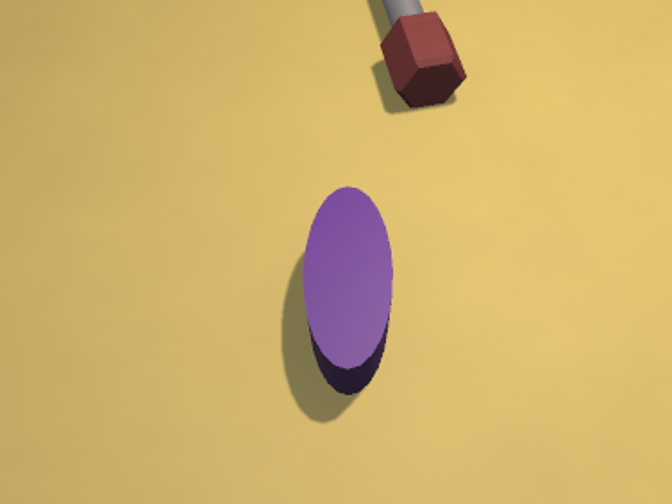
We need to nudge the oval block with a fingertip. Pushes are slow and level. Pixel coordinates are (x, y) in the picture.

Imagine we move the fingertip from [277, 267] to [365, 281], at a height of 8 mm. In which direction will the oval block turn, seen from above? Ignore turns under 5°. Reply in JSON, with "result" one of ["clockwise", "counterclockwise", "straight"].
{"result": "clockwise"}
